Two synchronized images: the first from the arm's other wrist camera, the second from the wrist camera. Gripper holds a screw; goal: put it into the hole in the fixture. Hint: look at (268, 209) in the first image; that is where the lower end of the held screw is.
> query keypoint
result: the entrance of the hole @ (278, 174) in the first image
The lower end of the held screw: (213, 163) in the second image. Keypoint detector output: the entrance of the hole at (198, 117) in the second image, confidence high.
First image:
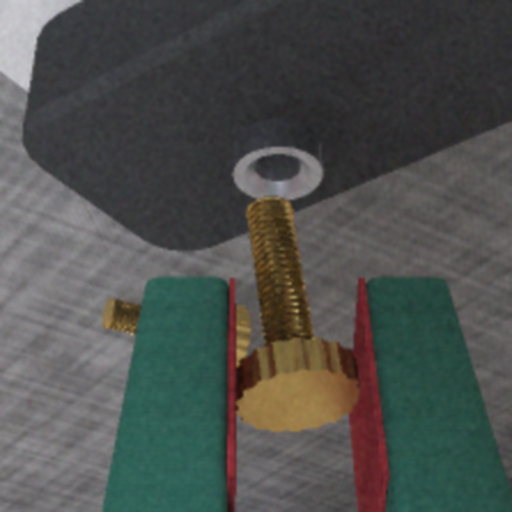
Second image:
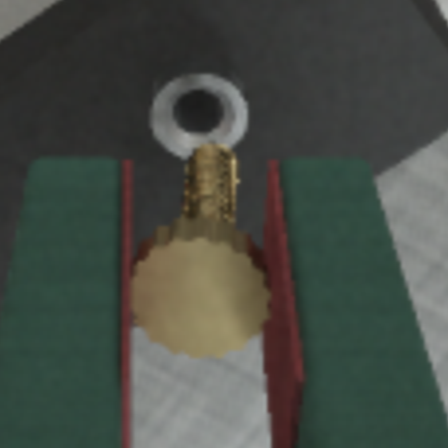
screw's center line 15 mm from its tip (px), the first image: (288, 333)
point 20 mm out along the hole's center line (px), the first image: (282, 336)
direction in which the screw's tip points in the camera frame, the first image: [-0.11, -0.72, 0.68]
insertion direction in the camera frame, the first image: [0.00, -0.74, 0.68]
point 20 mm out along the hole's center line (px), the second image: (209, 222)
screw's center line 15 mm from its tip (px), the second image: (203, 249)
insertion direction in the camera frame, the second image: [0.00, -0.33, 0.95]
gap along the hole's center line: 6 mm
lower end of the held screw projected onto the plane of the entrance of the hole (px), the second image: (209, 134)
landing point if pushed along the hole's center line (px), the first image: (267, 163)
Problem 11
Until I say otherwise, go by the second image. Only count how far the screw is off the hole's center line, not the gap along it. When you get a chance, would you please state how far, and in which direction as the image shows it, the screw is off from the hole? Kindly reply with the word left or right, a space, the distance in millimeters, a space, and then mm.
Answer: right 1 mm
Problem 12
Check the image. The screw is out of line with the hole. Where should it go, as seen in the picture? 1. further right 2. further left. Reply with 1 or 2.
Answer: 2
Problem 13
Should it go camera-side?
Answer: Yes.
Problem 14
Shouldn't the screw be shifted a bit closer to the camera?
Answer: Yes
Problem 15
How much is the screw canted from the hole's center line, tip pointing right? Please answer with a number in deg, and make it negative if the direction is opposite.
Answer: 6
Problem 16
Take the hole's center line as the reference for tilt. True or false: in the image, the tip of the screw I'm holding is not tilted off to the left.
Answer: True
